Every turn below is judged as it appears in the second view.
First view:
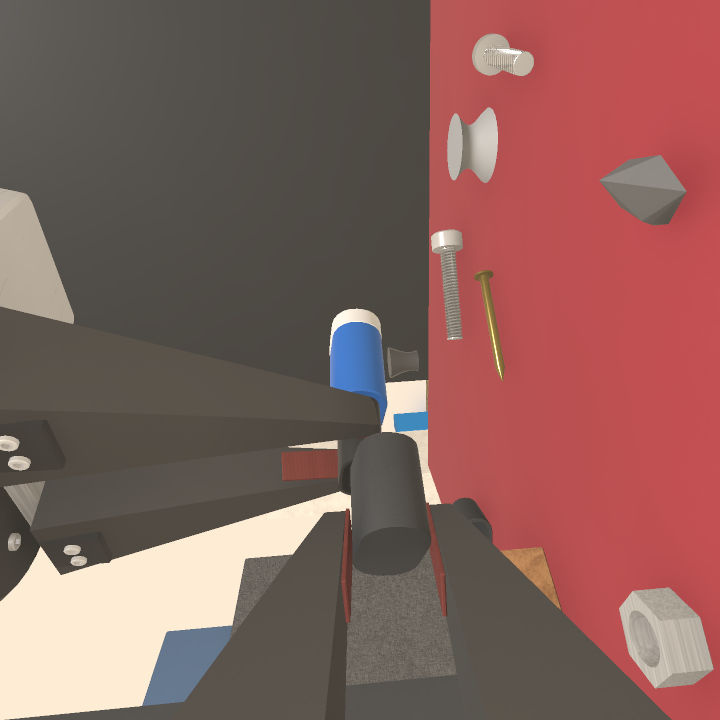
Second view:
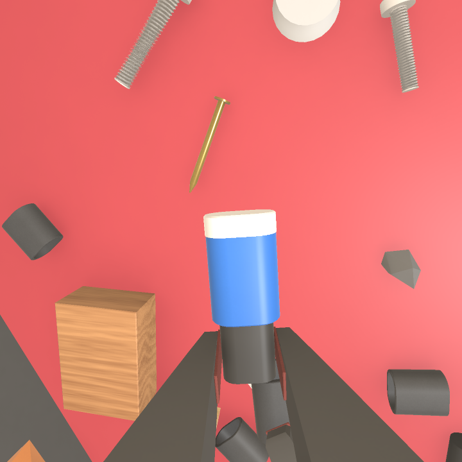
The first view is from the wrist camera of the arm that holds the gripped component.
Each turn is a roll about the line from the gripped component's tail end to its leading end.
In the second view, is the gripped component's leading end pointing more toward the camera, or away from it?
Toward

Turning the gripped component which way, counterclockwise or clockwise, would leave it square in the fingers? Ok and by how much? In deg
Clockwise, 16°
